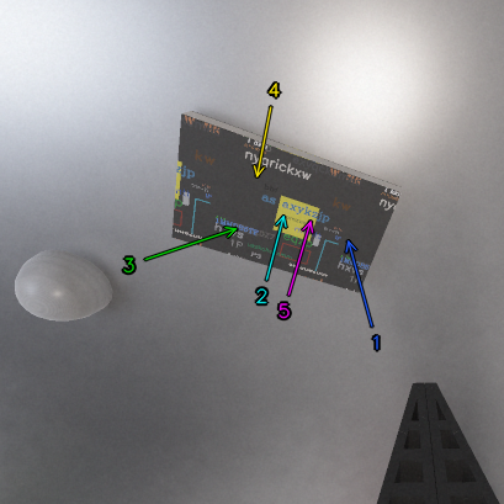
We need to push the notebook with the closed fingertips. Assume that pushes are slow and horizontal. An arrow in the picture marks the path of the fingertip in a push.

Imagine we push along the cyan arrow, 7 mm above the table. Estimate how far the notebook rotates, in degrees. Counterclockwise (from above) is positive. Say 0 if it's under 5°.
0
